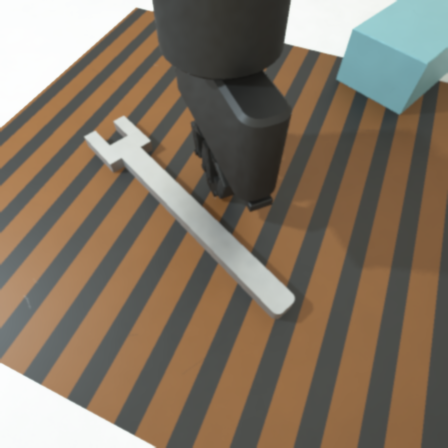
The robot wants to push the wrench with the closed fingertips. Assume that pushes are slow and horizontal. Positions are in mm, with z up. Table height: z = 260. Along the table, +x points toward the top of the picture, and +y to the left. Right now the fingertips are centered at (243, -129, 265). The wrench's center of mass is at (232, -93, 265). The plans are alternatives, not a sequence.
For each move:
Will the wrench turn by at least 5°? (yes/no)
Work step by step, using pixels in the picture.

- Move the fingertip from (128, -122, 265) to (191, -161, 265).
Center of mass: (173, 197)
Path: (208, 340) to (267, 246)
Looking along the push, its line passes 80 mm right of the center of mass.
Pushing on the right turns it counterclockwise.
Answer: yes

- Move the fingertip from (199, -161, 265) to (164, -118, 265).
Center of mass: (173, 197)
Path: (267, 236) to (204, 283)
Looking along the push, its line passes 69 mm left of the center of mass.
Pushing on the left turns it clockwise.
Answer: yes

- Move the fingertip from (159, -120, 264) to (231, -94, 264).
Center of mass: (173, 197)
Path: (207, 291) to (175, 200)
Looking along the push, its line passes 1 mm right of the center of mass.
The fingertip meets that side 68° from head-on, so it slides along it, and the force ends up right of the center of mass.
That turns it counterclockwise.
Answer: yes

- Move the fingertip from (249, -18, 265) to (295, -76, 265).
Center of mass: (173, 197)
Path: (79, 180) to (159, 138)
Looking along the push, its line passes 60 mm left of the center of mass.
Pushing on the left turns it clockwise.
Answer: yes

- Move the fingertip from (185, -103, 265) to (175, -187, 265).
Center of mass: (173, 197)
Path: (182, 254) to (308, 268)
Looking along the push, its line passes 46 mm right of the center of mass.
Pushing on the right turns it counterclockwise.
Answer: yes

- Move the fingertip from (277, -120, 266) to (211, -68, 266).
Center of mass: (173, 197)
Path: (210, 153) to (136, 221)
Looking along the push, its line passes 6 mm right of the center of mass.
Pushing on the right turns it counterclockwise.
Answer: yes
